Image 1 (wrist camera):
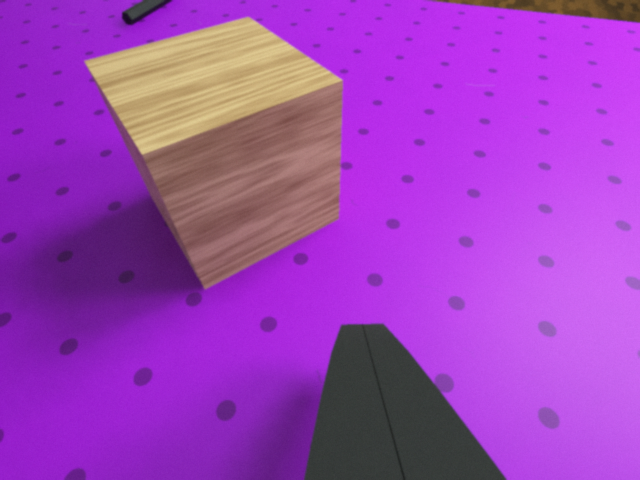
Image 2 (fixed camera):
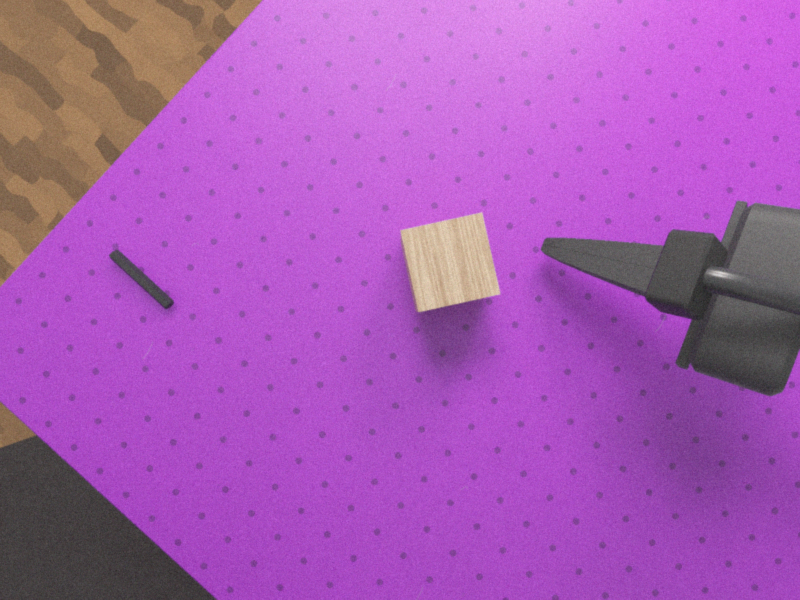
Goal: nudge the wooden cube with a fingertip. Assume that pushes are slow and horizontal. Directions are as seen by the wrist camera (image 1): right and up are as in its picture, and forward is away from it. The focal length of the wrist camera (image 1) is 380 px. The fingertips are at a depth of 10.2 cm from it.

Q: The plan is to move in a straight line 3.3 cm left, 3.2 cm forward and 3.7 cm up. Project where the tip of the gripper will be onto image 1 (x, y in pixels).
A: [256, 206]

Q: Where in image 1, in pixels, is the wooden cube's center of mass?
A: [227, 149]

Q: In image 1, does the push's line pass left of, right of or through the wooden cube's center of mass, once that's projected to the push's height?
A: Through it

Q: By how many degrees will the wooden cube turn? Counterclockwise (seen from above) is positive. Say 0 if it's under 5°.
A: 0
